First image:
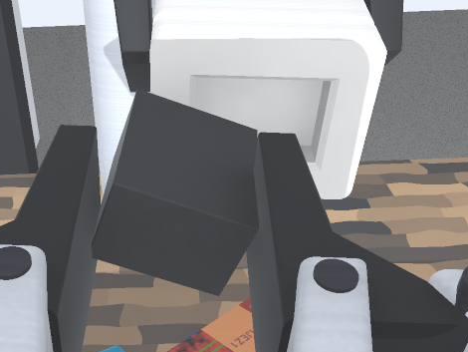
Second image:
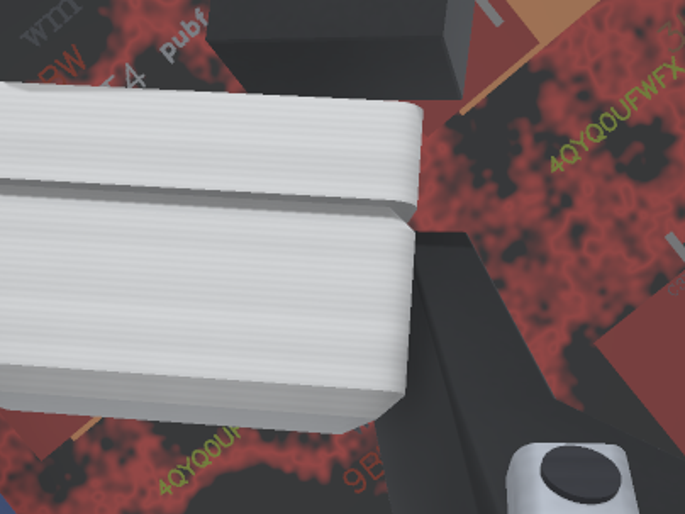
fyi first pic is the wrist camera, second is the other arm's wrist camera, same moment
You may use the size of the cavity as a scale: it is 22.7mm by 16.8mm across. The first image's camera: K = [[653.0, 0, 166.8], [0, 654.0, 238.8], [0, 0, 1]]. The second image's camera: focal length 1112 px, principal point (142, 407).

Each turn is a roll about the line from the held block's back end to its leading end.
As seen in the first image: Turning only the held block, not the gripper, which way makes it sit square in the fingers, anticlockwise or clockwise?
Anticlockwise

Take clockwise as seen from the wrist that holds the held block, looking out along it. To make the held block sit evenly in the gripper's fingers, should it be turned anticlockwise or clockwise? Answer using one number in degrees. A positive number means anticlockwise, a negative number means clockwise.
17

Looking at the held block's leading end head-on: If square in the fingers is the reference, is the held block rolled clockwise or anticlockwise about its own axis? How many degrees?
Anticlockwise, 17°

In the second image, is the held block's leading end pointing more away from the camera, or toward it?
Toward
